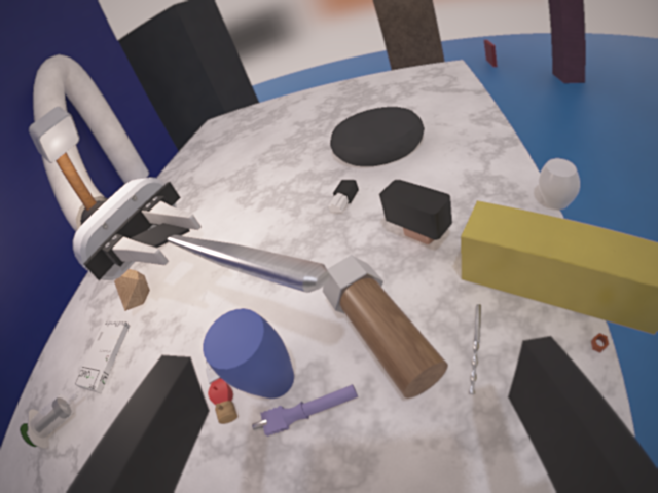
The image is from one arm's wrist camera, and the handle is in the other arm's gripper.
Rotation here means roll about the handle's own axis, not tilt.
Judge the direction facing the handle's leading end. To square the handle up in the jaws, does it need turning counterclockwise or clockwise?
counterclockwise
